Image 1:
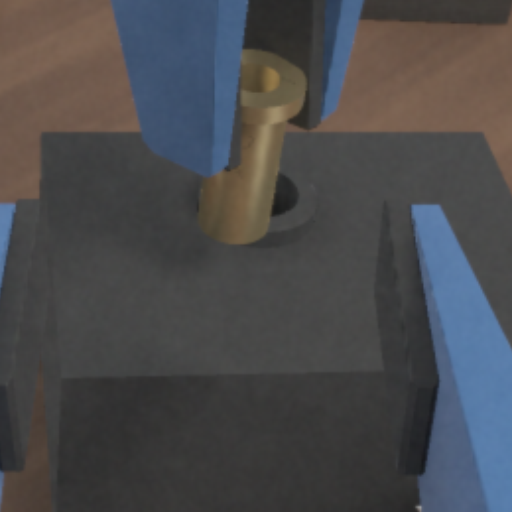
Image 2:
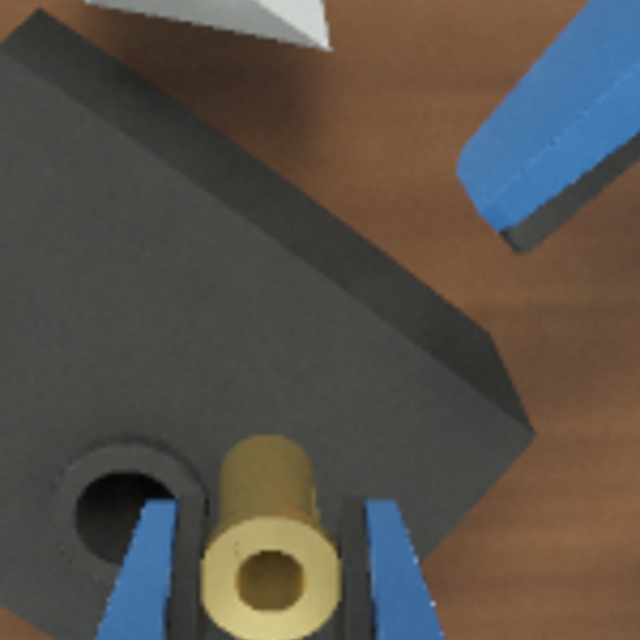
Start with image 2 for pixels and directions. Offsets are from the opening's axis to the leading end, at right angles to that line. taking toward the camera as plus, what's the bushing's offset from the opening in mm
+7.9 mm
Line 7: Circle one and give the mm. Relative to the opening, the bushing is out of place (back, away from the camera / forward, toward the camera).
Forward, toward the camera, 7.9 mm
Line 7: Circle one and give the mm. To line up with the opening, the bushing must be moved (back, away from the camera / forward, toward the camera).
Back, away from the camera, 7.9 mm
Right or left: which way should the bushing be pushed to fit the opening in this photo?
It should be pushed to the left.
